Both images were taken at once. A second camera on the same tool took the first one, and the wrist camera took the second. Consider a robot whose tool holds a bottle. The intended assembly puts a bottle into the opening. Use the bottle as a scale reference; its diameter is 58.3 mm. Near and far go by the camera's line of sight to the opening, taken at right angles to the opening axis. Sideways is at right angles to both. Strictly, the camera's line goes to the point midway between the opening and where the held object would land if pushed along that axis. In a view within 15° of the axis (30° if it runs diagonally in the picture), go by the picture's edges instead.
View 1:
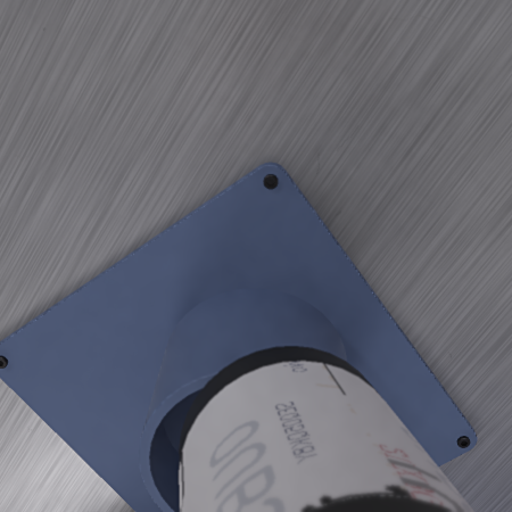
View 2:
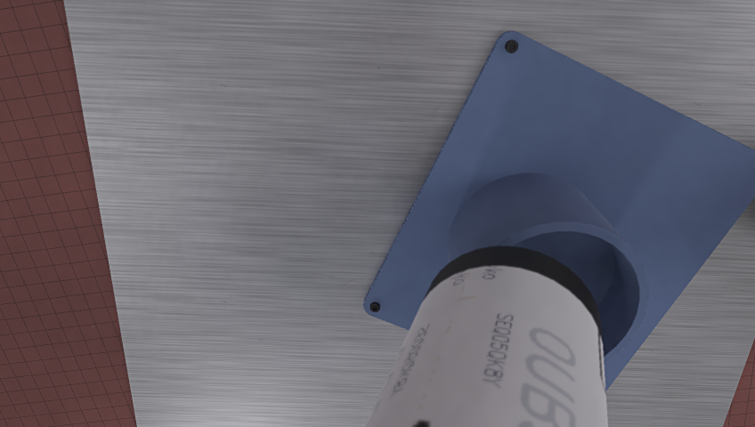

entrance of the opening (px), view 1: (249, 463)
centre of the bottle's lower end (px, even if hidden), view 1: (285, 445)
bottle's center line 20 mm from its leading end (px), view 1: (297, 478)
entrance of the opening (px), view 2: (554, 307)
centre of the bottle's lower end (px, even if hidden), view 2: (509, 321)
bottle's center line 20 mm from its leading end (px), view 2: (502, 356)
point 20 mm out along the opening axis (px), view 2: (571, 340)
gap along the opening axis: 11 mm
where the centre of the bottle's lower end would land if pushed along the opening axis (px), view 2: (502, 304)
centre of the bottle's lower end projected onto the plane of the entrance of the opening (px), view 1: (285, 421)

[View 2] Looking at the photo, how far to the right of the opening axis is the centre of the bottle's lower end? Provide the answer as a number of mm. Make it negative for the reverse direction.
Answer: -16

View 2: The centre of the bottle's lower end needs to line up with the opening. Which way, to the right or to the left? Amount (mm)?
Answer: 16 mm right

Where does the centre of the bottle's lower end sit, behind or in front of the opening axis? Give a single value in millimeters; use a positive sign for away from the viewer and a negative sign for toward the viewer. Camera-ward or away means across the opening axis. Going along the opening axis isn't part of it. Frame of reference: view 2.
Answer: -9

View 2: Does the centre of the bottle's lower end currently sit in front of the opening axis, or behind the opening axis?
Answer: in front

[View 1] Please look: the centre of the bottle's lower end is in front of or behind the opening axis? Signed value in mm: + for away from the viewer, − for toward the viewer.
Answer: -16

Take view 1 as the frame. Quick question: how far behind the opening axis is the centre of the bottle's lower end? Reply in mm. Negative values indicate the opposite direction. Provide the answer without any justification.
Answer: -16
